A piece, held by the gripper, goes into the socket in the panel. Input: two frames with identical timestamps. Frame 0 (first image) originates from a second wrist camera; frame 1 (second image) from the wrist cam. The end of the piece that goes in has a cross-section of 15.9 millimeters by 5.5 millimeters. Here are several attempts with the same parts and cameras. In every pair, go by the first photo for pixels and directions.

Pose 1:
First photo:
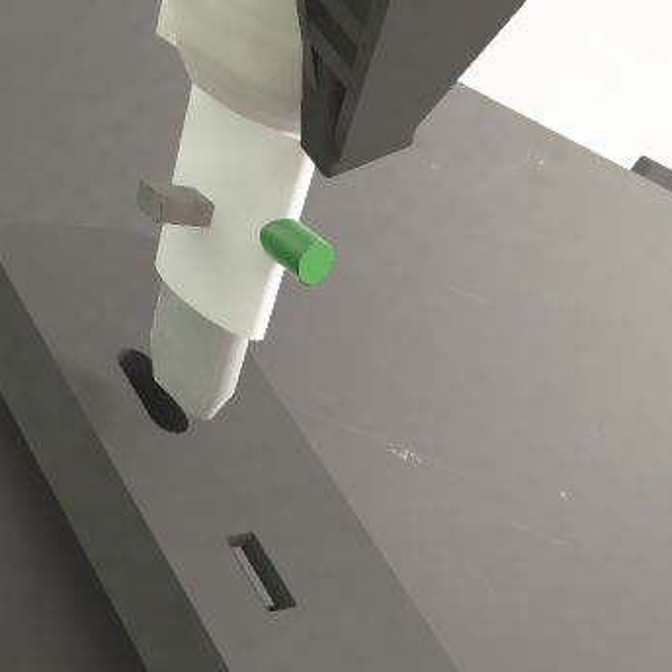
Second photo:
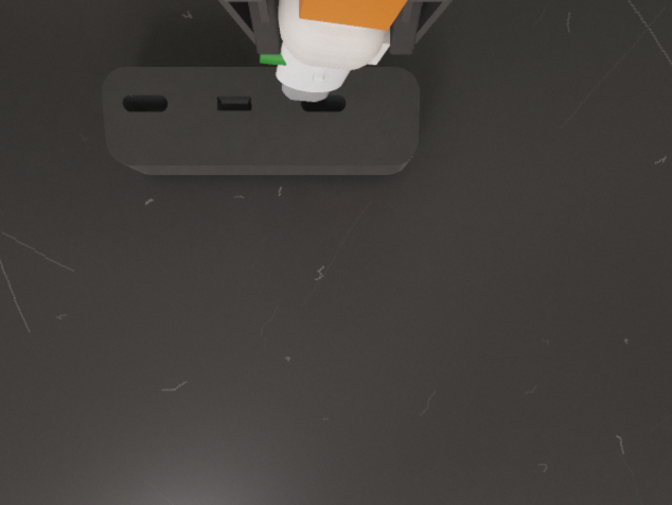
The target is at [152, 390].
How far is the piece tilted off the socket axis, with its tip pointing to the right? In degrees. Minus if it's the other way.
9.3

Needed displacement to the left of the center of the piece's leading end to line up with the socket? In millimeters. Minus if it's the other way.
4

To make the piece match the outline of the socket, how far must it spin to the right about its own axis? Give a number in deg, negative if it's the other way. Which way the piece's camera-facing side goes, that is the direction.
-0.5

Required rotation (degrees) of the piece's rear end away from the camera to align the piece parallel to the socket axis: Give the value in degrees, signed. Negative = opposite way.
-10.3

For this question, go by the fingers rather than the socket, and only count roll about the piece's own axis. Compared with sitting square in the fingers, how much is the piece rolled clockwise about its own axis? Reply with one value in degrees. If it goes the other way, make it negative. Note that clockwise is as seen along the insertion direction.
-0.5
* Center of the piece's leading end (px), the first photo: [183, 395]
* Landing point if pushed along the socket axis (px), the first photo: [169, 426]

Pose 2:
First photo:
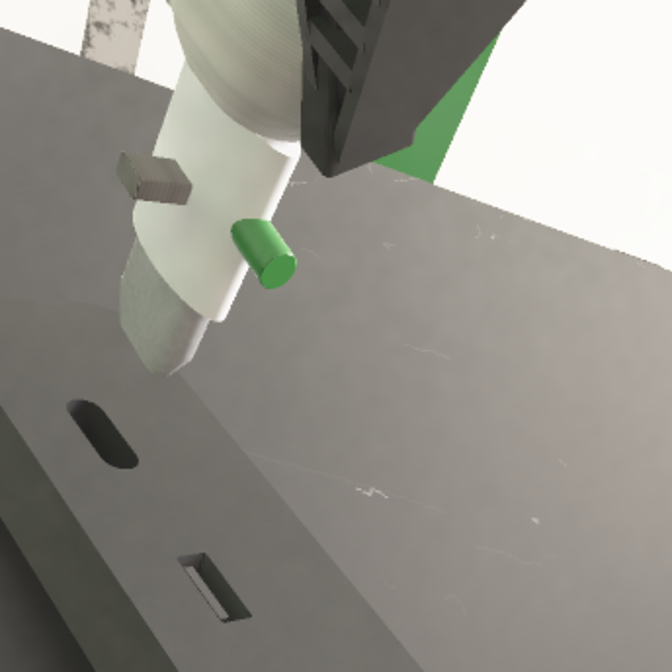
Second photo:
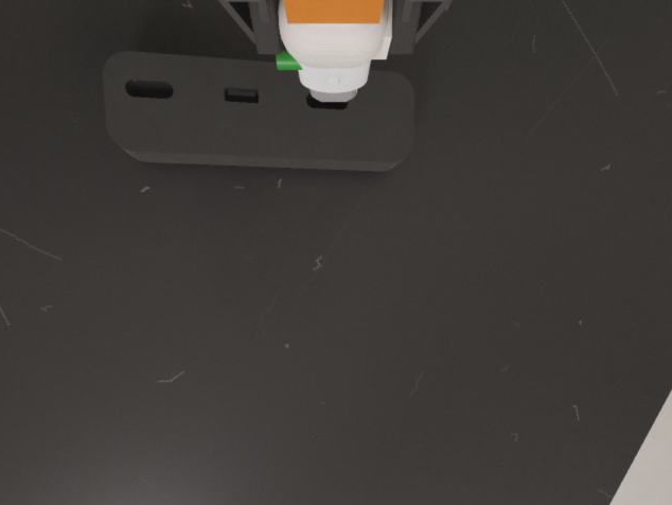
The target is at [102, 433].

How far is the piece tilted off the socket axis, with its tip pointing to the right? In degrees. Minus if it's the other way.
-5.2

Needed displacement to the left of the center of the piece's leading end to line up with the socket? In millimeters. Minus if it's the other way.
3

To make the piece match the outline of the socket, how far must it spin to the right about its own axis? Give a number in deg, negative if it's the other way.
-0.2

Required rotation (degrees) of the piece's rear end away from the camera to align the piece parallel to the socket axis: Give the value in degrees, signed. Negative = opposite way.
6.9

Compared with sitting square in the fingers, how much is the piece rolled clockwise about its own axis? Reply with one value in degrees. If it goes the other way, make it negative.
0.0
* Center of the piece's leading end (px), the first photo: [145, 346]
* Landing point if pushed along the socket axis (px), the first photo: [122, 430]

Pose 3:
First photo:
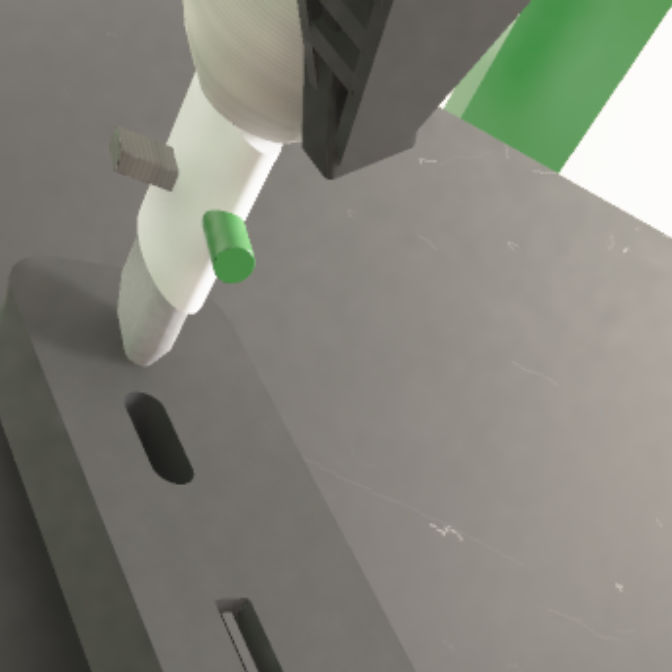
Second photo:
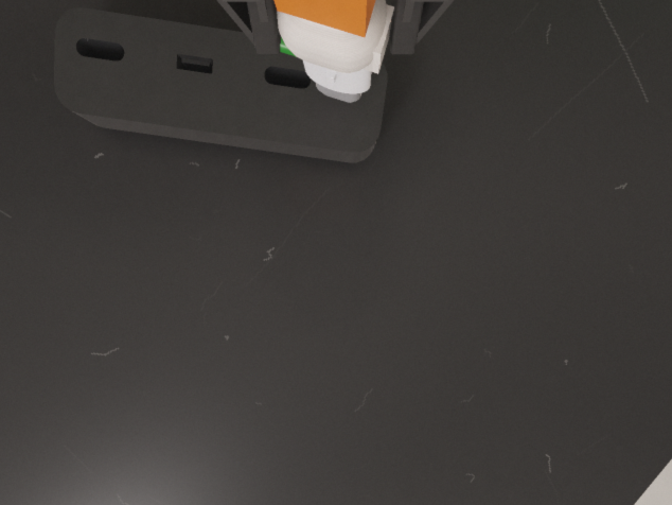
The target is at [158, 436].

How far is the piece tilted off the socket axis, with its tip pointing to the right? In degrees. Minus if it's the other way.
-3.0

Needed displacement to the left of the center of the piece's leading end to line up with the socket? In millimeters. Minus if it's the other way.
-8

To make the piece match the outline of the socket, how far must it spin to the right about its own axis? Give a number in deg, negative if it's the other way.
9.5

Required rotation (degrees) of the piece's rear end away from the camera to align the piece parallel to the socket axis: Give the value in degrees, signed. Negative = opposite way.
2.9

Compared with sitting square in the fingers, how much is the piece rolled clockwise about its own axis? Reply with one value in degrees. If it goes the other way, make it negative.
17.0
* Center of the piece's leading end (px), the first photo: [134, 335]
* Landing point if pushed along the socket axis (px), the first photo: [133, 339]
